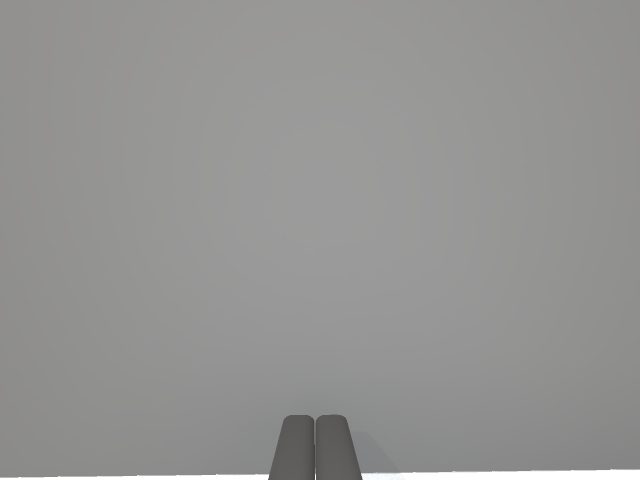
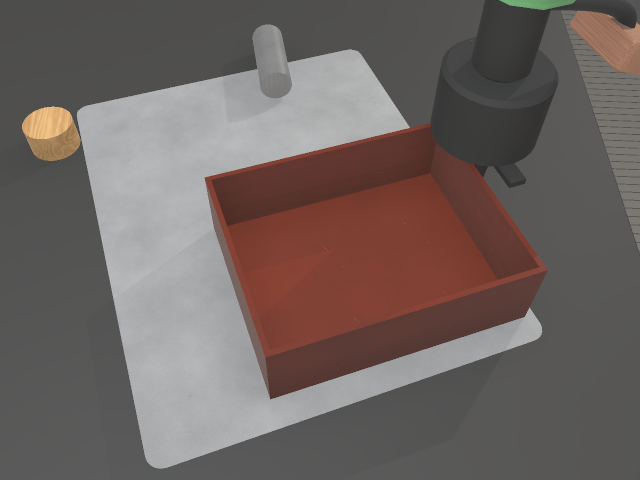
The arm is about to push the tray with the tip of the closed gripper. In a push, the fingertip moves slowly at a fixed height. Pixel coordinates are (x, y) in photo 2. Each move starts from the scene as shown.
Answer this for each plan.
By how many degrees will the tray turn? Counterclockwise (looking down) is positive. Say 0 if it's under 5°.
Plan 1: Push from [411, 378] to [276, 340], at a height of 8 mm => -23
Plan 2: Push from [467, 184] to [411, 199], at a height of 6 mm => 8
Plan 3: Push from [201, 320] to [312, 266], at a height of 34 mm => 0
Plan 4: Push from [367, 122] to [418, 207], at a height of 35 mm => -22
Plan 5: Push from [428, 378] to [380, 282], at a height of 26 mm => 0
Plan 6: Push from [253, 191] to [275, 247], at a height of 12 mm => 19
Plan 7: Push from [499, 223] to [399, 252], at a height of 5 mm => 0
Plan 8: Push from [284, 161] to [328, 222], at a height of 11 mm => 0
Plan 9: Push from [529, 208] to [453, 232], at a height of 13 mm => 0
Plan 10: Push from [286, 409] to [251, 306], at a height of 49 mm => -17
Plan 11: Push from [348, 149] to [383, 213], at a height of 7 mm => -13
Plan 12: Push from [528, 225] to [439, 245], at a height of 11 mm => 0
